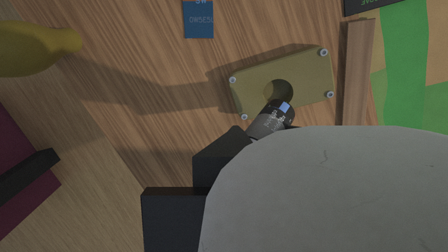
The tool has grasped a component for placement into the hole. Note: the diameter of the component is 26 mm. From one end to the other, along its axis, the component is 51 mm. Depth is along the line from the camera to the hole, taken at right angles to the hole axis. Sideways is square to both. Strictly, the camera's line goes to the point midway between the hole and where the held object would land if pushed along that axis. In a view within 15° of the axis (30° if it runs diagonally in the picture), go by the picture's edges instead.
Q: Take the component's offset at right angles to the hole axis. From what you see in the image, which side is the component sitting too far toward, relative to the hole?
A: The left

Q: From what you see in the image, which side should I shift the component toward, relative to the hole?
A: The right

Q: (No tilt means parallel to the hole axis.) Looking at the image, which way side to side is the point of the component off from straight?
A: Right

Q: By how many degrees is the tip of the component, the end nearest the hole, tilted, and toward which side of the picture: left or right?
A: 30° to the right

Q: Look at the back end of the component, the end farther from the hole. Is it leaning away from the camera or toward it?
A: Away

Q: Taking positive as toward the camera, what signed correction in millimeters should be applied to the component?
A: +6.5 mm
